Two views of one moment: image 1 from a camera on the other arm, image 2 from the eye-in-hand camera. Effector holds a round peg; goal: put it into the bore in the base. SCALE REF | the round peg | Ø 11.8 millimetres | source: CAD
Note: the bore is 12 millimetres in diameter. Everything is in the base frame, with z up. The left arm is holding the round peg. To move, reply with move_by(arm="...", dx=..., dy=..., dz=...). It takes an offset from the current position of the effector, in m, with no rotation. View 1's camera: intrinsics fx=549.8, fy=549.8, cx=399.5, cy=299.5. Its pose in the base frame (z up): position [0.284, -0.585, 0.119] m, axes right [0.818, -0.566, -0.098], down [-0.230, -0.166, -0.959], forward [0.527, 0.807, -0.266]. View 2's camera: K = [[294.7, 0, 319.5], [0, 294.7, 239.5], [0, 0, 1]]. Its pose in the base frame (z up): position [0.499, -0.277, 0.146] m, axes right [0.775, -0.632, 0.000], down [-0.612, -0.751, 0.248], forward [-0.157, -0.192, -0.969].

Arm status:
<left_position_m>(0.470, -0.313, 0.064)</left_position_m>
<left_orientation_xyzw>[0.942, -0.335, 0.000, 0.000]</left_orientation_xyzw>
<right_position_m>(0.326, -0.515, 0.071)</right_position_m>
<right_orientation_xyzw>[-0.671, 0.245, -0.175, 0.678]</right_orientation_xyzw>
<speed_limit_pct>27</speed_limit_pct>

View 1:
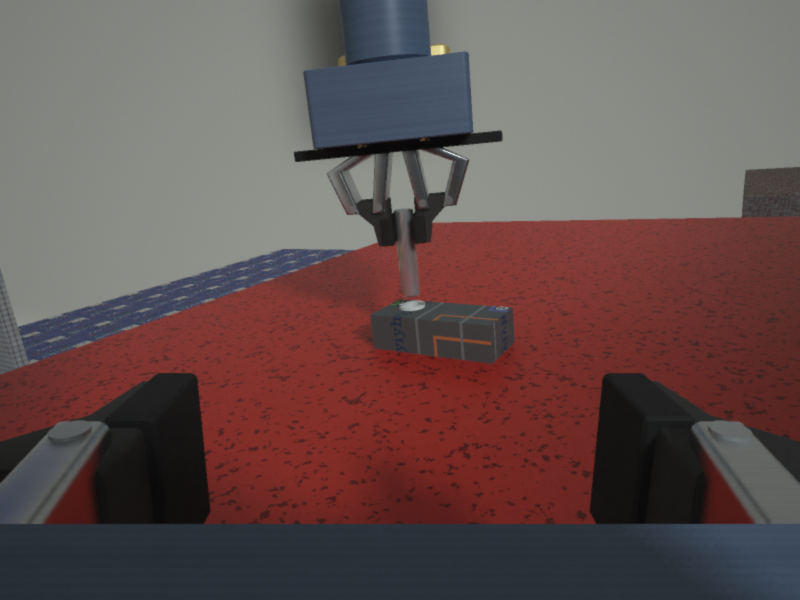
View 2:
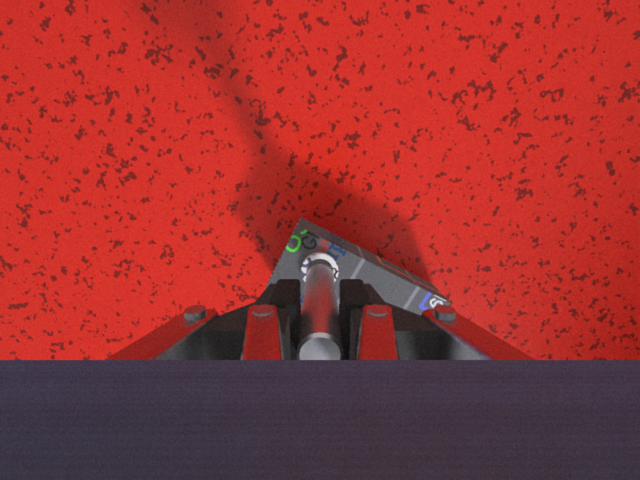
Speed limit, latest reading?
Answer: 27%
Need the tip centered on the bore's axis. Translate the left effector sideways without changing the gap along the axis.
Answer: move_by(arm="left", dx=0.000, dy=0.000, dz=0.000)
